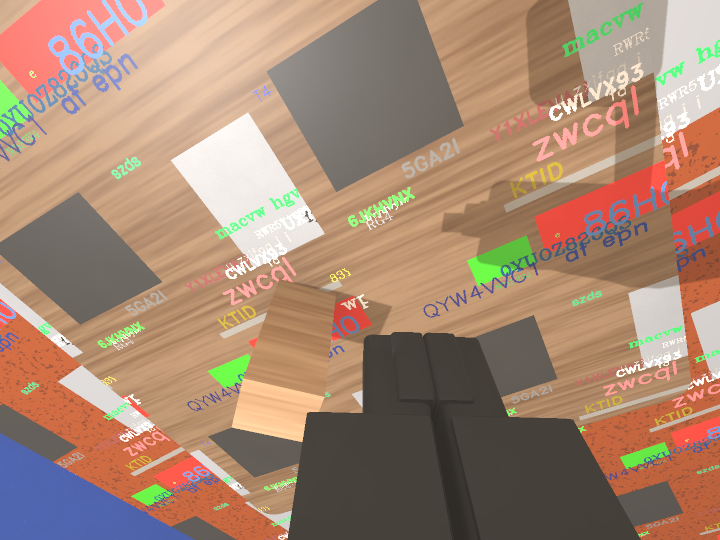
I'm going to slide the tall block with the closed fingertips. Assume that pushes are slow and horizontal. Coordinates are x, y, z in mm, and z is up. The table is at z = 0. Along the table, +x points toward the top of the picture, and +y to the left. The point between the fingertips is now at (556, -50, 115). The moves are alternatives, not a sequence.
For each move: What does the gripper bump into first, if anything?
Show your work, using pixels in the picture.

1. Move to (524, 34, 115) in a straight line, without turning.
Path of the gripper's tip: (419, 357) to (135, 434)
Height above the table: 115 mm to 115 mm
Nothing is in the way.
Answer: Nothing

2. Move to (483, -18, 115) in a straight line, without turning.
Path of the gripper's tip: (419, 357) to (315, 508)
Height above the table: 115 mm to 115 mm
Nothing is in the way.
Answer: Nothing

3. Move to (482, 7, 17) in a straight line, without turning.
Path of the gripper's tip: (419, 357) to (290, 332)
Height above the table: 115 mm to 17 mm
After 82 mm, a finger hits the tall block at (273, 385).
Answer: The tall block
